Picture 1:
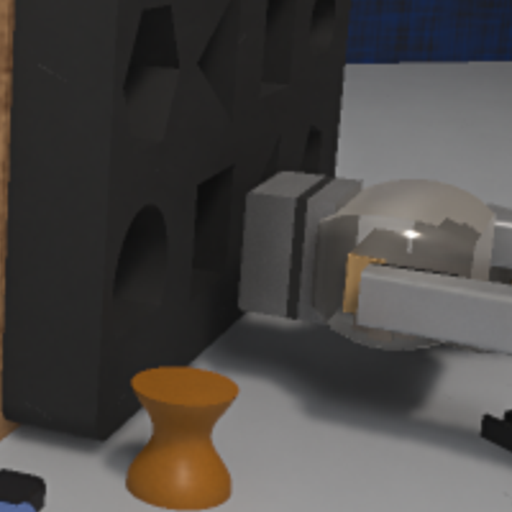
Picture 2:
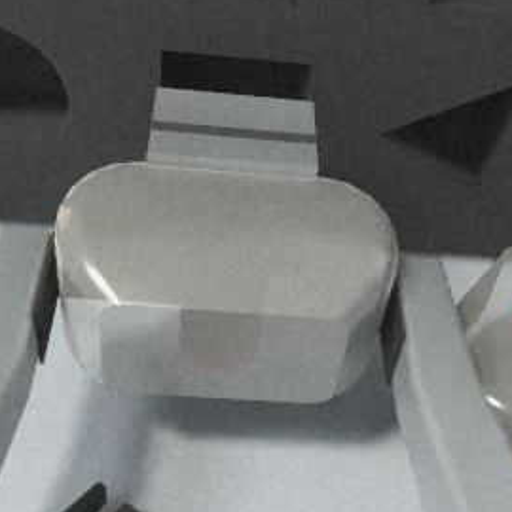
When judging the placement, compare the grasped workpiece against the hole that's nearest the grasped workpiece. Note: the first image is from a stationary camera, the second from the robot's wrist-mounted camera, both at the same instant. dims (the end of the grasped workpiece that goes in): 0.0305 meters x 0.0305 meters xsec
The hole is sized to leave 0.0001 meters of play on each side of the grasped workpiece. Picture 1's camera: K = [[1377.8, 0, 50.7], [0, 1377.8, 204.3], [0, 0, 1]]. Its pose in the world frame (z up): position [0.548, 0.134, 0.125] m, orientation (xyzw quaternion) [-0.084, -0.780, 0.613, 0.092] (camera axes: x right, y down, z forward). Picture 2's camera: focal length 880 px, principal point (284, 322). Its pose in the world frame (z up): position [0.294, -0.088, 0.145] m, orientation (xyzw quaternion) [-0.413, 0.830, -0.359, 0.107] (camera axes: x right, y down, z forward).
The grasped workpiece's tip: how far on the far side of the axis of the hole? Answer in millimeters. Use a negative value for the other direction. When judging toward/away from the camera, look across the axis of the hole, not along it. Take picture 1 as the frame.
0.0
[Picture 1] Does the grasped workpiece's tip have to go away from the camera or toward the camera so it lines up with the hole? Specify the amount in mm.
0.0 mm
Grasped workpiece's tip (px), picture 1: (258, 238)
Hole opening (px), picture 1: (212, 231)
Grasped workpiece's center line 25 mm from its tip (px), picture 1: (354, 252)
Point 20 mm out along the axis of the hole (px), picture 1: (286, 242)
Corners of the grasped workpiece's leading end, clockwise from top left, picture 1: (246, 194), (277, 173), (269, 278), (238, 306)
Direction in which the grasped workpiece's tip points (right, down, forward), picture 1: [-0.91, -0.13, 0.39]
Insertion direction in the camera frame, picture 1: [-0.91, -0.13, 0.39]
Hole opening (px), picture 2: (231, 120)
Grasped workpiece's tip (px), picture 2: (230, 155)
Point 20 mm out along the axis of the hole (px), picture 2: (229, 177)
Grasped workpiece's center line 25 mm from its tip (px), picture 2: (227, 234)
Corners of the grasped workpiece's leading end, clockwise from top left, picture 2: (161, 87), (308, 101), (290, 214), (158, 203)
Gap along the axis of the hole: 12.5 mm
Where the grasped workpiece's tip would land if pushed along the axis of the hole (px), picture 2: (231, 120)
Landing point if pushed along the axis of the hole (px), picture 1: (212, 231)
